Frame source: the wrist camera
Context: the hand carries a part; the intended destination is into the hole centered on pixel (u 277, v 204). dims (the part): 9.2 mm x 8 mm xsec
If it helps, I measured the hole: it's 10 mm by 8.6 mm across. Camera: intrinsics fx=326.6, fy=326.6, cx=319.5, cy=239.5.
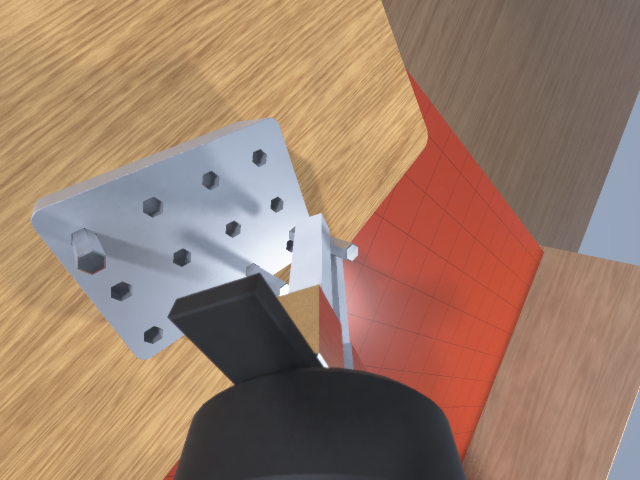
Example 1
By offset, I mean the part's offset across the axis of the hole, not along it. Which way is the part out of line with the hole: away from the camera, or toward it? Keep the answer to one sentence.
It is out of line away from the camera.
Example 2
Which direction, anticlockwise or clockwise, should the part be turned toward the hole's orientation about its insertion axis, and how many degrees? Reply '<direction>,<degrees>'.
clockwise,9
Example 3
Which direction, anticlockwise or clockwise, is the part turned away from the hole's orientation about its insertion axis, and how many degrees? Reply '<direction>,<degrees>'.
anticlockwise,9
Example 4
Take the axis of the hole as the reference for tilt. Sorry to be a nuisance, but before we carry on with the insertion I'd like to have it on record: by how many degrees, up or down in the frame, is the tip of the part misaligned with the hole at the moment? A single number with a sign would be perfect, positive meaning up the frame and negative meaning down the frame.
-2°
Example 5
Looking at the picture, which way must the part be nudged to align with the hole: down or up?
Up
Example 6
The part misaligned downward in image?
Yes
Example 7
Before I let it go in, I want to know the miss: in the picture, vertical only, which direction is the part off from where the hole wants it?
Down
